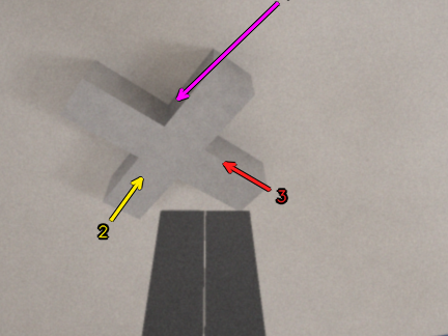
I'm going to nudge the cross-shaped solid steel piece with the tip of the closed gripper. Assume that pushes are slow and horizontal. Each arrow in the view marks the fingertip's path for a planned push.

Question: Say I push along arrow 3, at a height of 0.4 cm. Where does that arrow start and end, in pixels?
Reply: From (269, 189) to (225, 163)

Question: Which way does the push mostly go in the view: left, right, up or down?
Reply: left

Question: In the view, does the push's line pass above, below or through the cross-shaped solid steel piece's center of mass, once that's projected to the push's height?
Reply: Through it

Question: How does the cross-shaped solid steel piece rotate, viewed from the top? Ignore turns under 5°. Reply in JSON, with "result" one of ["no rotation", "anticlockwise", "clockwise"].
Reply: {"result": "no rotation"}
